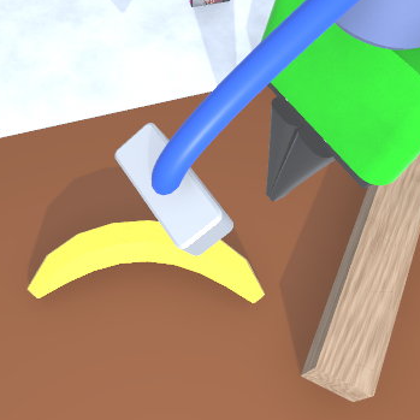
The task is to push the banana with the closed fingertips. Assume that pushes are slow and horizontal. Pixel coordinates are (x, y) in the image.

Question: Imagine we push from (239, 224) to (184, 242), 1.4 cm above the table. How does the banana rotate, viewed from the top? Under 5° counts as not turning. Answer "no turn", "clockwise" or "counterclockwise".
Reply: clockwise
